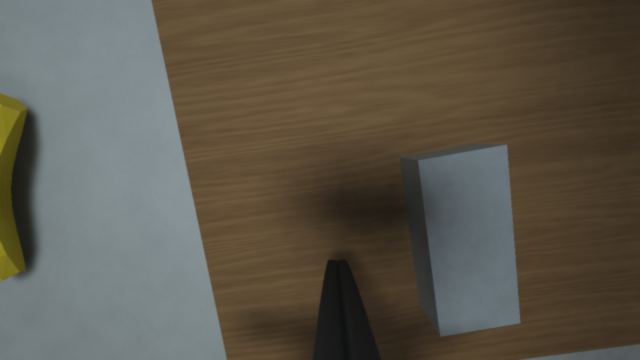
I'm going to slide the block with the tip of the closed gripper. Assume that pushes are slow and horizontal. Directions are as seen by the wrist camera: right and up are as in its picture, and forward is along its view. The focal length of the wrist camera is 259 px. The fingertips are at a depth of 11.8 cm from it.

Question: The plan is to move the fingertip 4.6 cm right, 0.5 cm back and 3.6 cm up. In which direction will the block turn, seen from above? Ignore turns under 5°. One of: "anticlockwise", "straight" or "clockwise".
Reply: clockwise

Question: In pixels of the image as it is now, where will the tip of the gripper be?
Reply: (442, 186)

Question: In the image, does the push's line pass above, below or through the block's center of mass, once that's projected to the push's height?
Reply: Above it

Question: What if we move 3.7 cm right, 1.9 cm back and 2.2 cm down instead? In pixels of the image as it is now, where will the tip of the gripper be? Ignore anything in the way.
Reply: (438, 338)

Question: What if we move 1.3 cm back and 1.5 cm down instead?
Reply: (338, 310)

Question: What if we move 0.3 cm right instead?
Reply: (344, 264)
